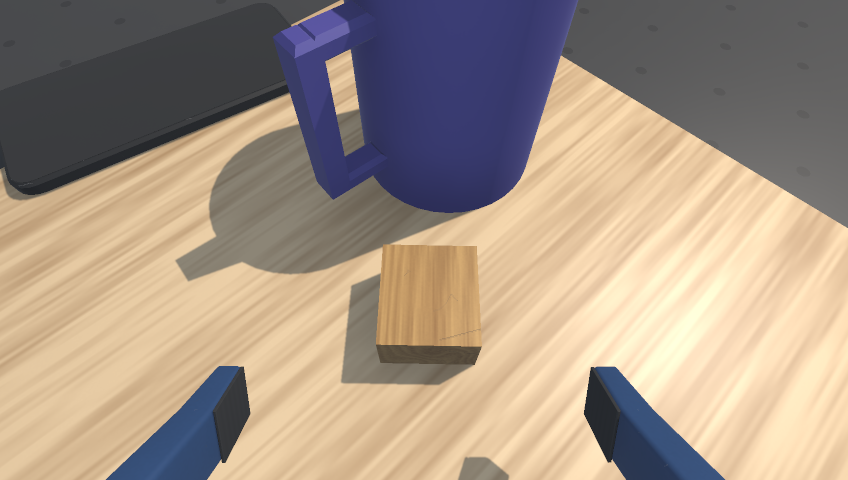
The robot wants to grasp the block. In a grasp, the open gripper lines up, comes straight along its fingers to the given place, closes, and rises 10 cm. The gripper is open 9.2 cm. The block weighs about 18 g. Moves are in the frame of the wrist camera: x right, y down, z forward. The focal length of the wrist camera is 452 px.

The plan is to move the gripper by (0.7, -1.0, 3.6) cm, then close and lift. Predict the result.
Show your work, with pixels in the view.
Open fingertips: (306, 328) and (569, 328)
Their height above the table: 1.8 cm
Way in: clear.
The fingers overlap it by 0.9 cm from their tips.
Width at the pads: 3.5 cm
Once gripped, the pads press on it head-on.
Weight: about 18 g
Center of mass: (428, 304)
The pads can hold that.
Answer: It's held firmly, and lifts cleanly.

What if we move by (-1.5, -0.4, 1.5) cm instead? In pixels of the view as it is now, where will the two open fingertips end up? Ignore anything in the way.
(216, 362) and (520, 363)

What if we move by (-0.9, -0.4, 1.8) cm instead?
(241, 357) and (539, 357)
